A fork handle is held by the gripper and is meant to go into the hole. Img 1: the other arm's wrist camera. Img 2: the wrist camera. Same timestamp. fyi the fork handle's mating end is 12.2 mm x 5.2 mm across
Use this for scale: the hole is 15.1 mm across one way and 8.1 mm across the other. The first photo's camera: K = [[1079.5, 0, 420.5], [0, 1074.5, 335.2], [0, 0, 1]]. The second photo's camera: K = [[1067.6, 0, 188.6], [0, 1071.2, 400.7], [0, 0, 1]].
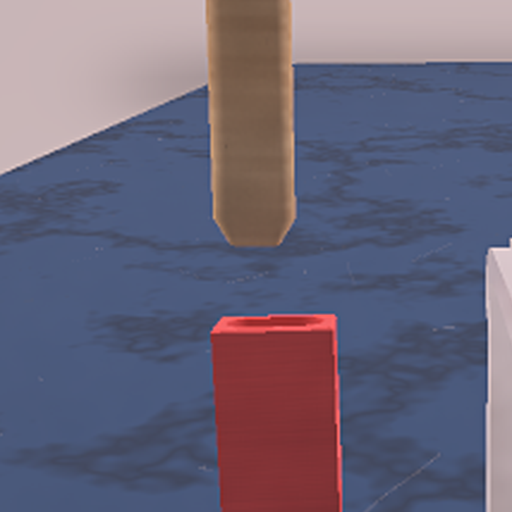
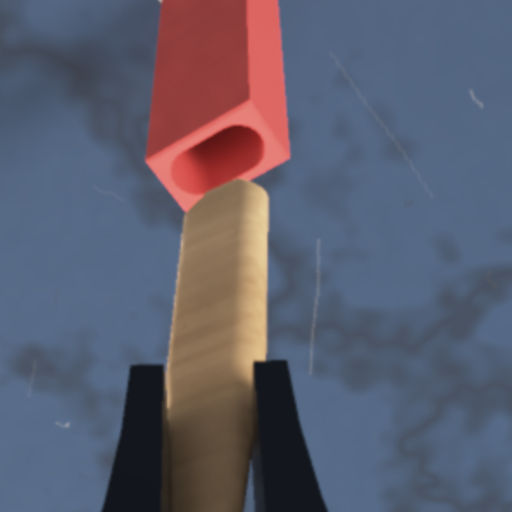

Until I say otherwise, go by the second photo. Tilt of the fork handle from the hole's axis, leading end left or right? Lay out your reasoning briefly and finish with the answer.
Leading end at [226, 193]
50 mm back along its center line: [209, 460]
If it were straight, that would be at [226, 464]
The difference has a component of 17.1 px left
At about 9.59 px/mm, that's 17.1 / 9.59 = 1.8 mm
Its rear end leans asin(1.8 / 50) = 2° that way, so its leading end points right
Answer: right
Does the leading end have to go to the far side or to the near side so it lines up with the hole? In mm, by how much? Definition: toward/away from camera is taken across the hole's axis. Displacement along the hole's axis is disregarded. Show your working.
The second photo: leading end at [226, 193], hole at [217, 160]
The first photo: leading end at [255, 244], hole at [275, 321]
Let g be the gap along the axis, d the offset away from the second photo's camera, and s the offset to the right in the second photo
s ≈ 1.4 mm
In the second photo it looks 4.4 mm out along the axis: 0.53 g + 0.85 d - 0.01 s = 4.4
In the first photo it looks 11.7 mm out along the axis: 0.98 g + 0.14 d + 0.11 s = 11.7
Solving: g = 12.1 mm, d = -2.4 mm
Answer: 2.4 mm to the far side
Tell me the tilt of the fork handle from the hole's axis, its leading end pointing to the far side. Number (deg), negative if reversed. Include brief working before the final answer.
Leading end at [226, 193]
50 mm back along its center line: [209, 460]
If it were straight, that would be at [226, 464]
The difference has a component of 3.2 px to the near side
At about 6.47 px/mm, that's 3.2 / 6.47 = 0.5 mm
Its rear end leans asin(0.5 / 50) = 1° that way, so its leading end points to the far side
Answer: 1
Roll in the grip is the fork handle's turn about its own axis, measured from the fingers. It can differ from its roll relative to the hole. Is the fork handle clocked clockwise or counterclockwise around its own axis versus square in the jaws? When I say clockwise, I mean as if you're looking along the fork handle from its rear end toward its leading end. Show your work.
Across its leading end, its midline runs from [203, 204] to [250, 183]
Square in the fingers, that would run from [200, 193] to [253, 193]
So it's rolled about 28° counterclockwise
Answer: counterclockwise
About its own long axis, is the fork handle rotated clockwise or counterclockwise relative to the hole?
clockwise
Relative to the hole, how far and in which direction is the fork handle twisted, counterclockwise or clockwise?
It's twisted 4° clockwise.
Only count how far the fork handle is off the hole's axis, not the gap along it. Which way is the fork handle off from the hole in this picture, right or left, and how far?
Right, 1.4 mm
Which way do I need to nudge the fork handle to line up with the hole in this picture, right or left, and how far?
Left, 1.4 mm
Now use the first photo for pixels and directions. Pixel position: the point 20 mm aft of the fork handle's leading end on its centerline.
[251, 108]
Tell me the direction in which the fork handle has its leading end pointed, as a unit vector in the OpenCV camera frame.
[-0.01, 0.97, 0.22]
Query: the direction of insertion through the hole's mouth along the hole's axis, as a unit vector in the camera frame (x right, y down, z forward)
[0.02, 0.98, 0.20]
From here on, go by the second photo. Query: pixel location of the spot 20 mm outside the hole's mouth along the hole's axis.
[216, 241]
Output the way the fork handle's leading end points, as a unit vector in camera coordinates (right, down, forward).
[0.06, -0.69, 0.72]
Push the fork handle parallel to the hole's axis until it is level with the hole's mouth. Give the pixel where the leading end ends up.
[226, 147]
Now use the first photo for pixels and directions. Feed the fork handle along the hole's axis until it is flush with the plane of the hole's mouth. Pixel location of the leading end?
[259, 323]
